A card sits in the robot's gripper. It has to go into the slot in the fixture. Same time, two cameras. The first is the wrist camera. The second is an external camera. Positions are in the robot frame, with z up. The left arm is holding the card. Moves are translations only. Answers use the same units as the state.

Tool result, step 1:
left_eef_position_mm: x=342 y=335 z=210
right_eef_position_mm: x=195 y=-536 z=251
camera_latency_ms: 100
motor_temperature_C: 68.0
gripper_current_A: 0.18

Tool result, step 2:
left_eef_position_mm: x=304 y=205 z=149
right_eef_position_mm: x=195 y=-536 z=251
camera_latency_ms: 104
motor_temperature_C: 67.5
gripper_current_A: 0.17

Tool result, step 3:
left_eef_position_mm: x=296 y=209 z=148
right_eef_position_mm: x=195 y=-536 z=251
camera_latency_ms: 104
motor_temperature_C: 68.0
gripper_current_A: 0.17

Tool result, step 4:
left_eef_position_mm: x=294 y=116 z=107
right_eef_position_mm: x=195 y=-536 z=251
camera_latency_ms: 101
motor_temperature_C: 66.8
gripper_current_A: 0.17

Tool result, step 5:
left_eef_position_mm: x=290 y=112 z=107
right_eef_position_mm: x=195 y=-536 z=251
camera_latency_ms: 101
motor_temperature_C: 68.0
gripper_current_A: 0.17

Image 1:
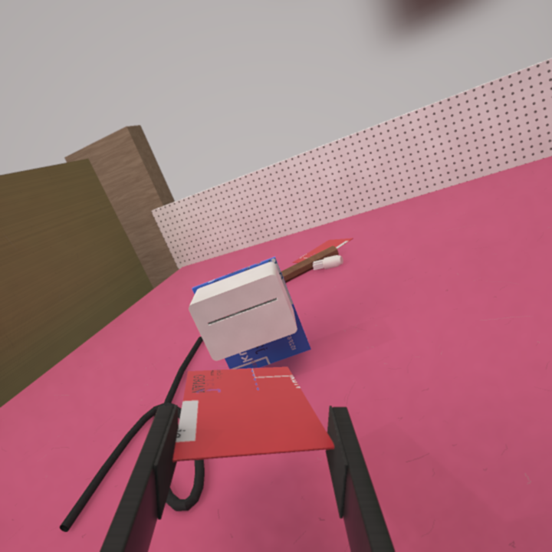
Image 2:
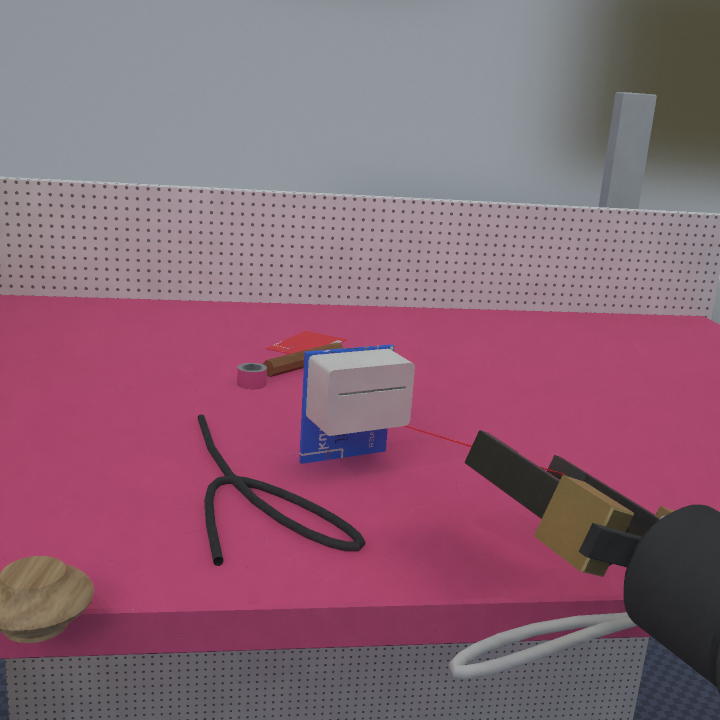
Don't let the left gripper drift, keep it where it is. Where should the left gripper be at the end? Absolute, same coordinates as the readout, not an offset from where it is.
x=290 y=112 z=107
